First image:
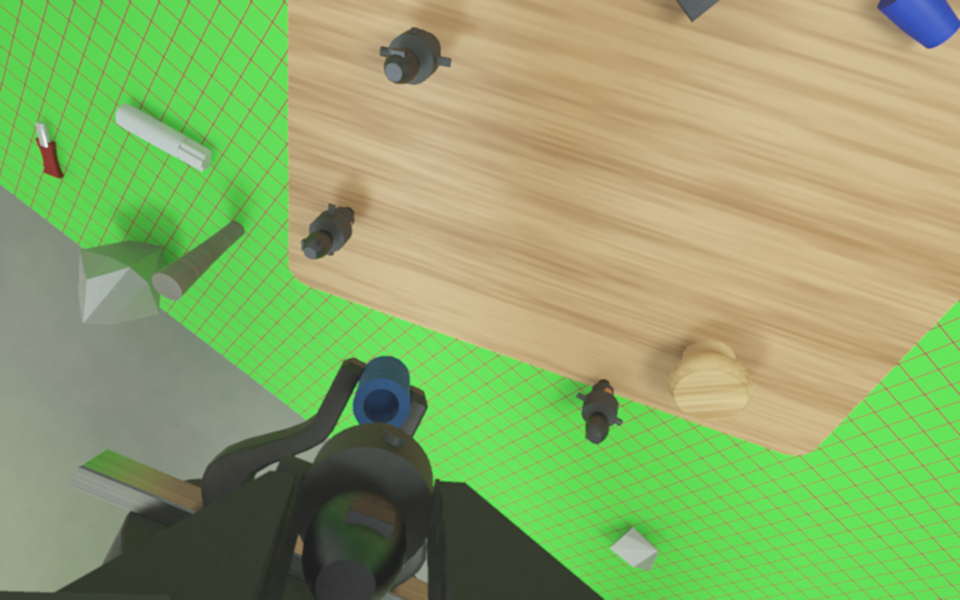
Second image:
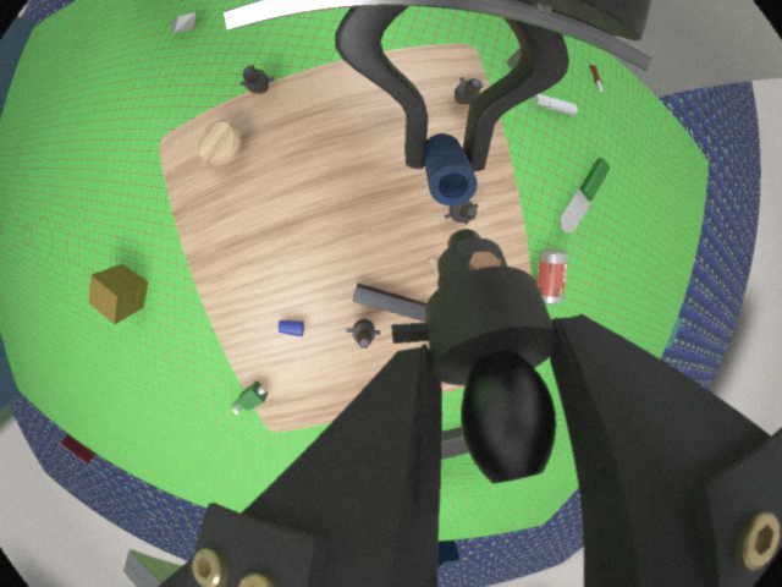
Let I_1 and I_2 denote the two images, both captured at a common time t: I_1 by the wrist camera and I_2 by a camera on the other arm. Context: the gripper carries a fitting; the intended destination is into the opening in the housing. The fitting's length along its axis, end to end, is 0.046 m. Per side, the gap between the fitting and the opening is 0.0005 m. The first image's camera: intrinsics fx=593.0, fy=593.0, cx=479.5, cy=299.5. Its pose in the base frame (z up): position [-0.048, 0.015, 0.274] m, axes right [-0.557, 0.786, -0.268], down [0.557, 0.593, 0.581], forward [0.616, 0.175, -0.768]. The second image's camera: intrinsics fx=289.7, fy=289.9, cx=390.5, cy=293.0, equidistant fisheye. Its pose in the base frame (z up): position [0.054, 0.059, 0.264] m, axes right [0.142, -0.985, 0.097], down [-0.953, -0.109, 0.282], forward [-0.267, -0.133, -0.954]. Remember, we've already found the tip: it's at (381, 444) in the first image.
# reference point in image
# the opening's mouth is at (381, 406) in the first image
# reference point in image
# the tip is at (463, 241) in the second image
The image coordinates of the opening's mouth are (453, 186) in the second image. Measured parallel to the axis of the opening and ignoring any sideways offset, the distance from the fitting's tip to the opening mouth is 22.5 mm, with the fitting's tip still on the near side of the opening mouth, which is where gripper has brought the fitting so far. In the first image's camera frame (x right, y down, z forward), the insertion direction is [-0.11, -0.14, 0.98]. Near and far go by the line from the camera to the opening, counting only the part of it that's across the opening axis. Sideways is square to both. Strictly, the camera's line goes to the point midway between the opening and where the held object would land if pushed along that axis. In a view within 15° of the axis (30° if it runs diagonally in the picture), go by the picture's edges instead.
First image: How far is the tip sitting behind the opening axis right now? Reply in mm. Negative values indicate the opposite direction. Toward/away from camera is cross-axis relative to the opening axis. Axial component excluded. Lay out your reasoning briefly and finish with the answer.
The first image: tip at (381, 444), opening at (381, 406)
The second image: tip at (463, 241), opening at (453, 186)
Let g be the gap along the axis, d the offset away from the first image's camera, and s the offset to the right in the first image
s ≈ 1.2 mm
In the first image it looks 7.3 mm out along the axis: 0.32 g + 0.95 d - 0.01 s = 7.3
In the second image it looks 11.9 mm out along the axis: 0.54 g - 0.84 d - 0.06 s = 11.9
Solving: g = 22.4 mm, d = 0.2 mm
Answer: 0.2
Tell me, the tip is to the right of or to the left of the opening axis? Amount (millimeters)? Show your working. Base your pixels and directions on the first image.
Tip at (381, 444), opening at (381, 406)
Gap along the axis ≈ 22.5 mm
Pushed straight in, it lands at (386, 407)
Its miss has a component of 5.4 px to the right
Scale that way ≈ 4.28 px/mm
Offset = 5.4 / 4.28 = 1.3 mm
Answer: right, 1.3 mm
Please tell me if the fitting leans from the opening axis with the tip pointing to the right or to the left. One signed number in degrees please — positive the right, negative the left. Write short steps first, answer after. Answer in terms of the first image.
Tip at (381, 444)
30 mm back along its center line: (362, 519)
If it were straight, that would be at (371, 520)
The difference has a component of 8.8 px to the left
At about 6.8 px/mm, that's 8.8 / 6.8 = 1.3 mm
Its rear end leans asin(1.3 / 30) = 2° that way, so its tip points to the right
Answer: 2
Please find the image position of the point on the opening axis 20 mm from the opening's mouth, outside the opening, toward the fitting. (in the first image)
(376, 437)
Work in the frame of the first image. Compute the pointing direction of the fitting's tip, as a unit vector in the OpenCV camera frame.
[-0.07, -0.13, 0.99]
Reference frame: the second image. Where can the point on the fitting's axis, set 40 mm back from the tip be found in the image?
(511, 436)
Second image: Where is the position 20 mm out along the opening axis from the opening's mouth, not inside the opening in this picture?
(467, 233)
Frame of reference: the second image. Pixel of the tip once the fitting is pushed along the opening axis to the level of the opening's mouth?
(448, 186)
